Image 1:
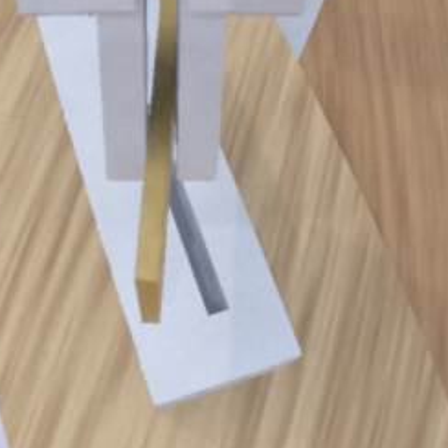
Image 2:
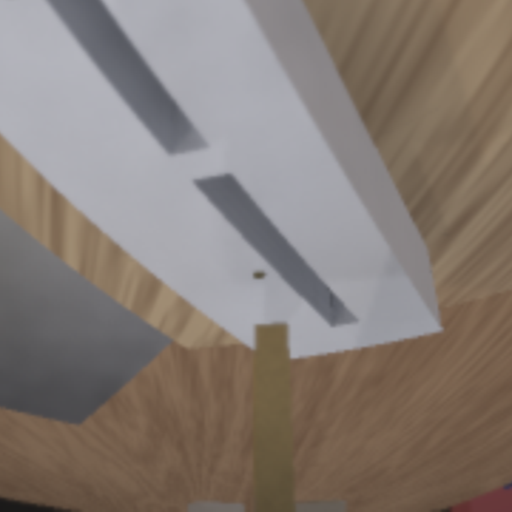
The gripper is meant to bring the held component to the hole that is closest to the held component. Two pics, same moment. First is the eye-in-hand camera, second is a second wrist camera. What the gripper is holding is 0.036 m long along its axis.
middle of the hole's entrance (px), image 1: (179, 202)
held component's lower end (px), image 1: (161, 195)
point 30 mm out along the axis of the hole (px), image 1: (182, 150)
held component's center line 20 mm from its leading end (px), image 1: (160, 156)
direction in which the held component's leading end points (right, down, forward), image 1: [0.01, 0.39, 0.92]
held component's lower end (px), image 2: (266, 385)
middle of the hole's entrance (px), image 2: (292, 268)
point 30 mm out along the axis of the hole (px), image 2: (300, 446)
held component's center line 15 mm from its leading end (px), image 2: (268, 475)
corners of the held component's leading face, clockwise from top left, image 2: (254, 323), (288, 322), (274, 422), (253, 422)
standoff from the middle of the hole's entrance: 18.5 mm
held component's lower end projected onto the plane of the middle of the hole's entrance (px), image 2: (264, 283)
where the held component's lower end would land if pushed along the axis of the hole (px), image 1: (161, 223)
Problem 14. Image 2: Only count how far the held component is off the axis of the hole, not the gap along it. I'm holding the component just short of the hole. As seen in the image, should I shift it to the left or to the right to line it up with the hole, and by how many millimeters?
To the right, 4.4 mm
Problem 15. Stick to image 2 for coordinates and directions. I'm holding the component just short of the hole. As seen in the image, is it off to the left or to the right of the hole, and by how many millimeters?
To the left, 4.4 mm
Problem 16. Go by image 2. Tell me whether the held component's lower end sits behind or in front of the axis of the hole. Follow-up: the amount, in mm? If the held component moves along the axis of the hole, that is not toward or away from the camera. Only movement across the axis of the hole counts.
behind, 5.7 mm
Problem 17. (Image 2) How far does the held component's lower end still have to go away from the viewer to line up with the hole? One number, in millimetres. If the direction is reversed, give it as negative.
-5.7
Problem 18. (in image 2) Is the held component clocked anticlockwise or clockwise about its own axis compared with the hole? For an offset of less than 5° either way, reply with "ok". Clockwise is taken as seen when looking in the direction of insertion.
clockwise
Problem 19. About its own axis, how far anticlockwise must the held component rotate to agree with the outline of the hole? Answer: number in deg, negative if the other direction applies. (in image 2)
22
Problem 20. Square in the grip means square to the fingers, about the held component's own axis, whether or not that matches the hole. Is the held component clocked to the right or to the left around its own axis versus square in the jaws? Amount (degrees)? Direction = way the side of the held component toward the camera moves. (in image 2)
right, 4°
